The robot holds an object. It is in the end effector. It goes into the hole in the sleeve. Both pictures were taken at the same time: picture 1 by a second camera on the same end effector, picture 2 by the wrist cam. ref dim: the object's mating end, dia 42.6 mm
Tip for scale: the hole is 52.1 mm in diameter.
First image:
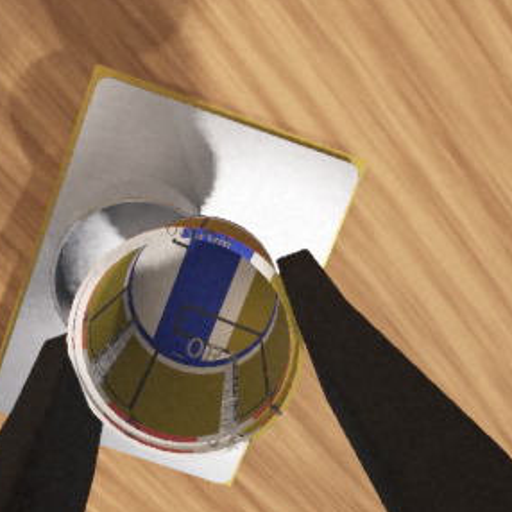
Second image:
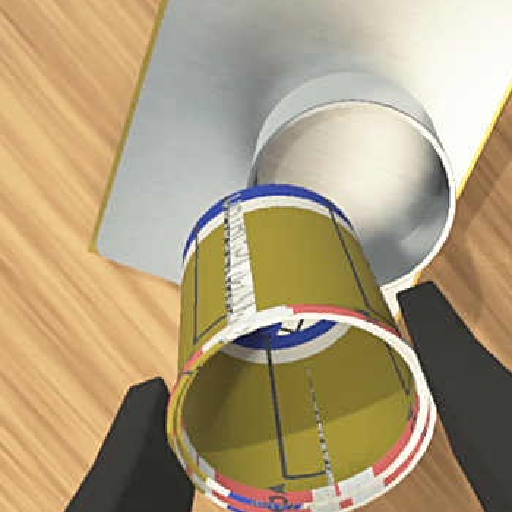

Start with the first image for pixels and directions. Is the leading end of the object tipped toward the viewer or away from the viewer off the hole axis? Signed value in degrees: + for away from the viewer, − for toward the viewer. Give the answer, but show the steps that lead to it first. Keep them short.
Leading end at (202, 289)
50 mm back along its center line: (185, 335)
If it were straight, that would be at (221, 360)
The difference has a component of 27.2 px toward the viewer
At about 4.34 px/mm, that's 27.2 / 4.34 = 6.3 mm
Its rear end leans asin(6.3 / 50) = 7° that way, so its leading end points away from the viewer
Answer: +7
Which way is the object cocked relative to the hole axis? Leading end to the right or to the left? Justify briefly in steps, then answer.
Leading end at (202, 289)
50 mm back along its center line: (185, 335)
If it were straight, that would be at (221, 360)
The difference has a component of 32.9 px to the left
At about 4.64 px/mm, that's 32.9 / 4.64 = 7.1 mm
Its rear end leans asin(7.1 / 50) = 8° that way, so its leading end points to the right
Answer: Right
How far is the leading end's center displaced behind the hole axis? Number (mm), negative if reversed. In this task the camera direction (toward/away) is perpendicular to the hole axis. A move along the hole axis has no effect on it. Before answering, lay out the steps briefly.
The first image: leading end at (202, 289), hole at (135, 281)
The second image: leading end at (271, 264), hole at (349, 203)
Let g be the gap along the axis, d the offset away from the first image's camera, and s the offset to the right in the first image
s ≈ 19.6 mm
In the first image it looks 1.9 mm out along the axis: 0.29 g + 0.95 d - 0.13 s = 1.9
In the second image it looks 13.1 mm out along the axis: 0.35 g - 0.94 d + 0.01 s = 13.1
Solving: g = 27.2 mm, d = -3.6 mm
Answer: -3.6
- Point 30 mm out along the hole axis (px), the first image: (135, 313)
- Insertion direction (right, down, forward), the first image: [0.01, -0.22, 0.98]
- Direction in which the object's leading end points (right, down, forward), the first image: [0.16, -0.11, 0.98]
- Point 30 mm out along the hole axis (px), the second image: (353, 248)
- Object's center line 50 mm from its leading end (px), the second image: (297, 399)
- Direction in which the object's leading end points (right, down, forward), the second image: [-0.06, -0.50, 0.87]
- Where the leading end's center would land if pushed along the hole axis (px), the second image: (277, 222)
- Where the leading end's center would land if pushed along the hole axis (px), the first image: (195, 263)
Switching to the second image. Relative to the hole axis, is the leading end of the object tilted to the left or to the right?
Left
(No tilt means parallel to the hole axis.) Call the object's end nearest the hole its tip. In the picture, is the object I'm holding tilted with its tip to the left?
Yes
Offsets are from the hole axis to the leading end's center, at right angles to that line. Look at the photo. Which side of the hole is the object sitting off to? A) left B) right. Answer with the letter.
A
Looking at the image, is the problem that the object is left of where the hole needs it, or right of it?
It's left of it.
